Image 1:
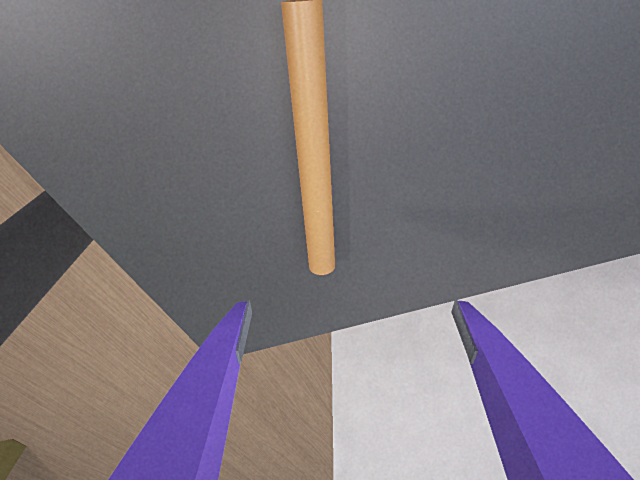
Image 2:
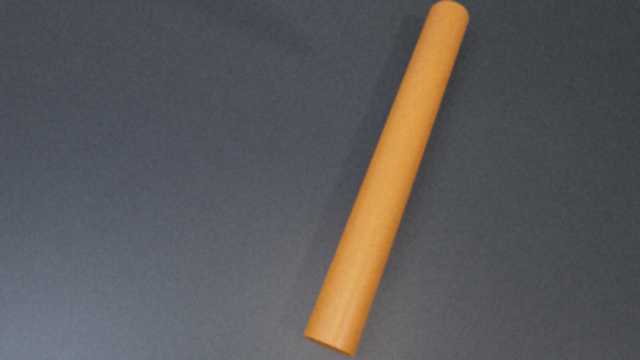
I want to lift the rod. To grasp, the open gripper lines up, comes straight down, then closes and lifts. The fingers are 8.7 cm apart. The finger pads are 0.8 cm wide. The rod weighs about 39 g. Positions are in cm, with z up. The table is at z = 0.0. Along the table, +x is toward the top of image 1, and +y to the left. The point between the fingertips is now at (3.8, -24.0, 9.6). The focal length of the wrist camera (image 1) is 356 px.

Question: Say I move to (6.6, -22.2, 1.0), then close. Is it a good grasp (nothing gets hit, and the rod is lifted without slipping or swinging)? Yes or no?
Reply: Yes
